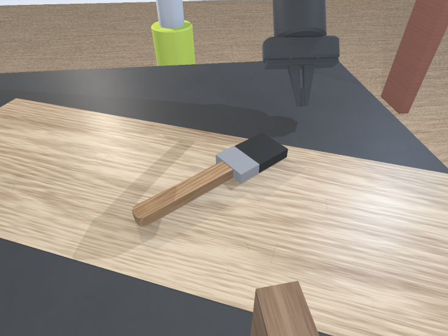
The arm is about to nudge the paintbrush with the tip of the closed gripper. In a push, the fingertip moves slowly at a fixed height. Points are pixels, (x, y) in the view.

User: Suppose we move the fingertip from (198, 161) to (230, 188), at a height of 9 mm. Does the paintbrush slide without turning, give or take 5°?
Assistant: No.
